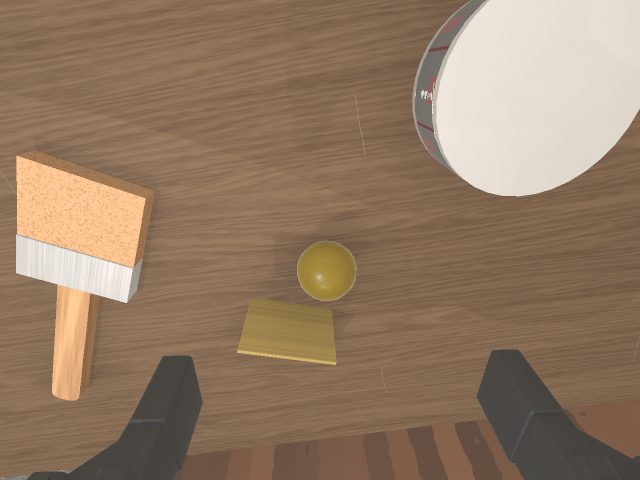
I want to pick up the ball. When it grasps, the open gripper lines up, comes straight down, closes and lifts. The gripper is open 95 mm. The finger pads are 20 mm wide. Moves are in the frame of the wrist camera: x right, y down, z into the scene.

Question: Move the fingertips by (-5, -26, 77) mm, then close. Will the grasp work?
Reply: Yes

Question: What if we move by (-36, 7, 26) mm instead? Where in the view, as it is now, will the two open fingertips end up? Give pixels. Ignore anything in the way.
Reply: (134, 370) and (365, 365)
